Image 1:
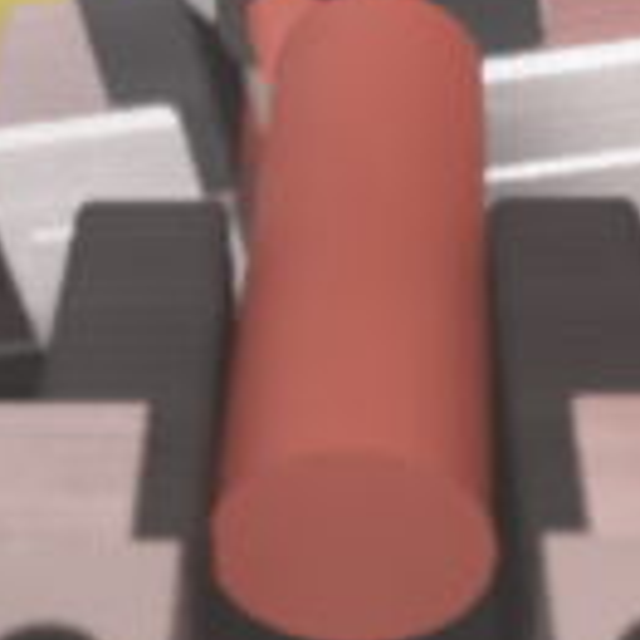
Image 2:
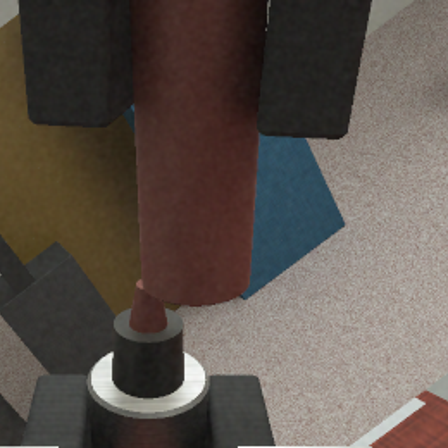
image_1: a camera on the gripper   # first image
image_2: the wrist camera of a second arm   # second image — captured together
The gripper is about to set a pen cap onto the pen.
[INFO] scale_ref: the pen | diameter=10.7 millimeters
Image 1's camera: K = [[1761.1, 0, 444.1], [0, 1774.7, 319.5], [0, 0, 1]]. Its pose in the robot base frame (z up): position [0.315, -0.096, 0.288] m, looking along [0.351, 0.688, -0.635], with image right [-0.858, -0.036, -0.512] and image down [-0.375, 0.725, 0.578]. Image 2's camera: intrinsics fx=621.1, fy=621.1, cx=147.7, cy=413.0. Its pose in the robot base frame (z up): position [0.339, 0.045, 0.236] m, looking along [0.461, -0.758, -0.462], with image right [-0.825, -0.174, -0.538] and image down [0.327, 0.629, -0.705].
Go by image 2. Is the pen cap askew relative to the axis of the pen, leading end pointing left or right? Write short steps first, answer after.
Leading end at (195,283)
20 mm back along its center line: (197,115)
If it were straight, that would be at (204,117)
The difference has a component of 7.2 px left
At about 9.12 px/mm, that's 7.2 / 9.12 = 0.8 mm
Its back end leans asin(0.8 / 20) = 2° that way, so its leading end points right
Answer: right

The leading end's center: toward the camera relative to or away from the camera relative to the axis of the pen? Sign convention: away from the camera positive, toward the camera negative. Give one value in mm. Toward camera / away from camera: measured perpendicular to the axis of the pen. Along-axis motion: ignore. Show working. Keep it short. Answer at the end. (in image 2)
Image 2: leading end at (195,283), pen at (148,283)
Image 1: leading end at (378,80), pen at (284,71)
Let g be the gap along the axis, d the offset away from image 2's camera, and s the offset to the right in image 2
s ≈ 6.1 mm
In image 2 it looks 0.1 mm out along the axis: 0.88 g + 0.47 d - 0.02 s = 0.1
In image 1 it looks 0.3 mm out along the axis: 0.58 g - 0.8 d - 0.16 s = 0.3
Solving: g = 0.8 mm, d = -1.0 mm
Answer: -1.0

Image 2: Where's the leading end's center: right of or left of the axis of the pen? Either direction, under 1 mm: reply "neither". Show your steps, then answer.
Leading end at (195,283), pen at (148,283)
Gap along the axis ≈ 0.8 mm
Pushed straight on, it lands at (195,288)
Its miss has a component of 46.9 px right
Scale that way ≈ 7.63 px/mm
Offset = 46.9 / 7.63 = 6.1 mm
Answer: right

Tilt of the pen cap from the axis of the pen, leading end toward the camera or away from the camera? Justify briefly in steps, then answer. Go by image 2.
If it were straight, the pen cap would be seen about 62° from end-on
It's seen about 65° from end-on
Its back end leans 65 - 62 = 3° away from the camera, so its leading end points toward the camera
Answer: toward
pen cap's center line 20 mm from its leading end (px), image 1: (367,274)
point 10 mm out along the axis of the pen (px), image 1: (280,167)
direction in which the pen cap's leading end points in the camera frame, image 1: [0.00, -0.65, 0.76]
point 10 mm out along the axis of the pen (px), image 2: (148,209)
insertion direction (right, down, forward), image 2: [0.00, 0.77, 0.64]
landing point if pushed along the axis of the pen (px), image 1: (378,73)

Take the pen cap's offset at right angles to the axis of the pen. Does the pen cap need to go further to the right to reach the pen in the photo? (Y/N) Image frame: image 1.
N

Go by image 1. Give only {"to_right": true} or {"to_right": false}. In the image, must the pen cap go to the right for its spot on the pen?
{"to_right": false}
